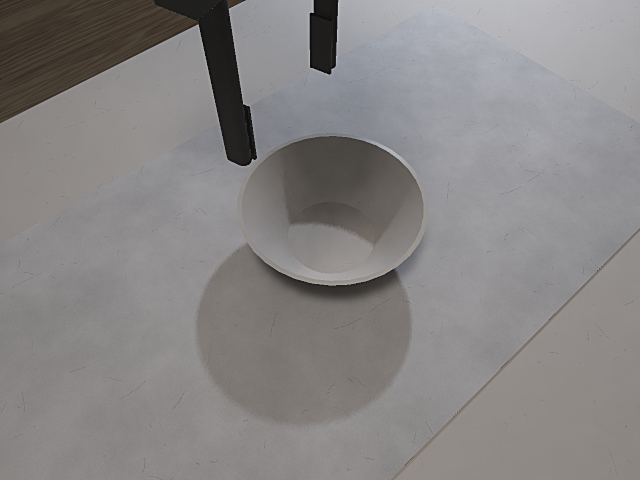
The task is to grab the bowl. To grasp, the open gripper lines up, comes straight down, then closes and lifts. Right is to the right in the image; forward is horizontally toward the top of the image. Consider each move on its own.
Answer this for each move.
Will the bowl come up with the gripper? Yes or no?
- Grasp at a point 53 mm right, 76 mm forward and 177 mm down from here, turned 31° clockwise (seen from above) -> No
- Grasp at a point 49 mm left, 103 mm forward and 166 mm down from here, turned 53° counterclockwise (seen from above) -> No
